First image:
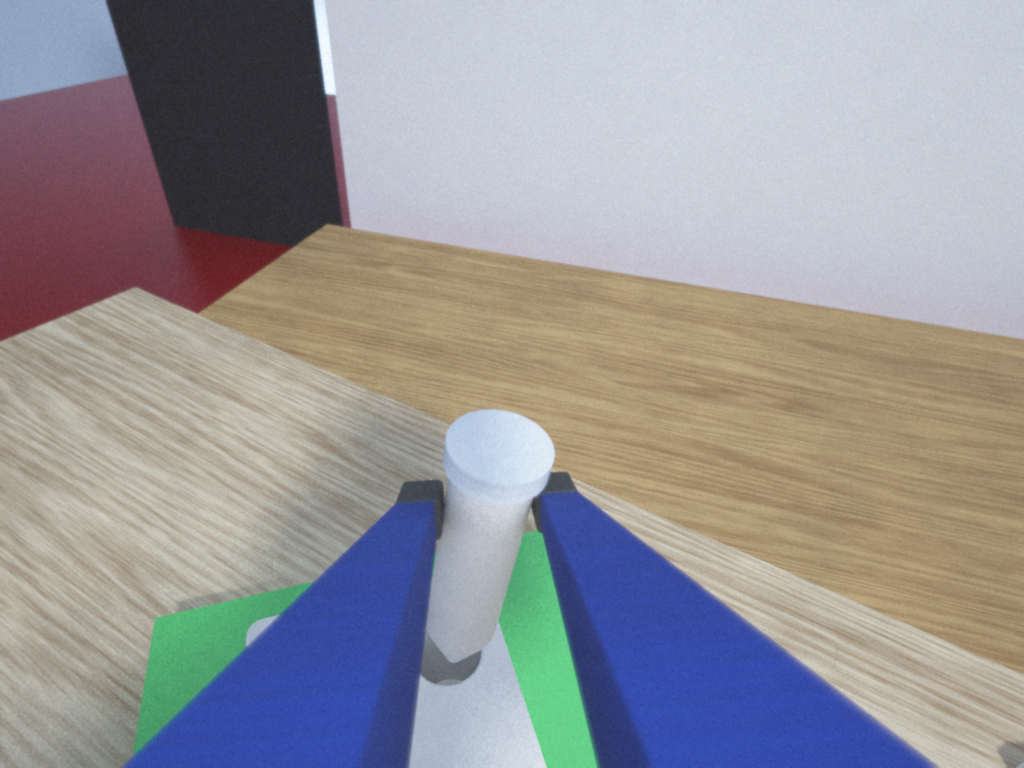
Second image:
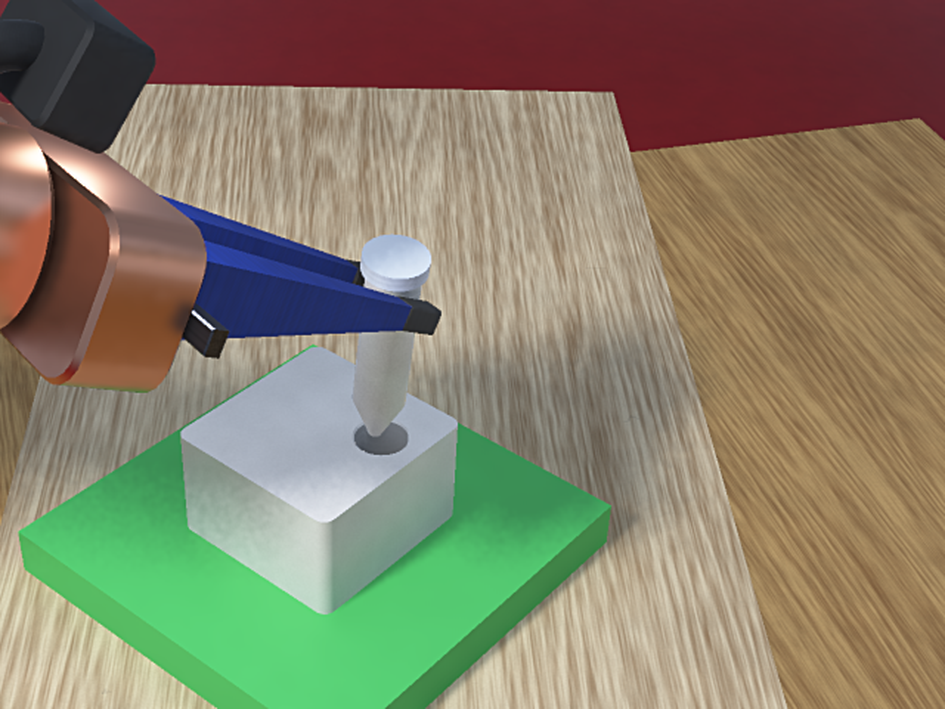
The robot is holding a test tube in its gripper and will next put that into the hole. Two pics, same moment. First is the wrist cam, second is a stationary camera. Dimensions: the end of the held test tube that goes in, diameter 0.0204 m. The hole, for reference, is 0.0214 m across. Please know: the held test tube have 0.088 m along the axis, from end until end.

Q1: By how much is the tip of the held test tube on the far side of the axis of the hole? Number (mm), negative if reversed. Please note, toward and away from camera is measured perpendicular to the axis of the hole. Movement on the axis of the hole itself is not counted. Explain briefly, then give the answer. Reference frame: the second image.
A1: The second image: tip at x=374, y=432, hole at x=381, y=436
The first image: tip at x=453, y=654, hole at x=447, y=650
Let g be the gap along the axis, d the offset away from the second image's camera, and s the offset to the right in the second image
s ≈ -2.5 mm
In the second image it looks 1.7 mm out along the axis: 0.77 g + 0.64 d = 1.7
In the first image it looks 1.8 mm across the axis (right is positive): -0.79 d + 0.62 s = 1.8
Solving: g = 5.7 mm, d = -4.2 mm
=> -4.2
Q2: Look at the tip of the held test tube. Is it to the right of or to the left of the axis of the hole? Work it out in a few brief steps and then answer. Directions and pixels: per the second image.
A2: Tip at x=374, y=432, hole at x=381, y=436
Gap along the axis ≈ 5.7 mm
Pushed straight in, it lands at x=374, y=443
Its miss has a component of 6.4 px left
Scale that way ≈ 2.57 px/mm
Offset = 6.4 / 2.57 = 2.5 mm
=> left
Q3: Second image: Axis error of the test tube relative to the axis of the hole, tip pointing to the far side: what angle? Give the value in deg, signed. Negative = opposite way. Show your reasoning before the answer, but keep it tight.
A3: If it were straight, the test tube would be seen about 51° from end-on
It's seen about 45° from end-on
Its upper end leans 51 - 45 = 6° to the near side, so its tip points to the far side
=> 6
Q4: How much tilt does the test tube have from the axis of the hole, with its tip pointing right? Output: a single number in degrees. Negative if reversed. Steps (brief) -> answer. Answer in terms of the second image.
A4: Tip at x=374, y=432
50 mm back along its center line: x=386, y=336
If it were straight, that would be at x=376, y=326
The difference has a component of 10.3 px right
At about 2.73 px/mm, that's 10.3 / 2.73 = 3.8 mm
Its upper end leans asin(3.8 / 50) = 4° that way, so its tip points left
=> -4
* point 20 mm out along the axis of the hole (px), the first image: x=446, y=615
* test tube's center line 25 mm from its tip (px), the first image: x=464, y=607
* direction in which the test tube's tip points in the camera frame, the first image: [-0.18, 0.79, 0.58]
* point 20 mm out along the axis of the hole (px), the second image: x=382, y=396
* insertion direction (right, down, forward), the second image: [-0.05, 0.80, 0.59]
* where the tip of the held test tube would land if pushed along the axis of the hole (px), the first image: x=454, y=664
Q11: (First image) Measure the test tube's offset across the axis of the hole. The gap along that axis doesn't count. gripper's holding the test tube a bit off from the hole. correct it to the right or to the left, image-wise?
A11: to the left
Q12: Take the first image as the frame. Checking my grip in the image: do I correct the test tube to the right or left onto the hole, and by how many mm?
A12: Left, 1.8 mm
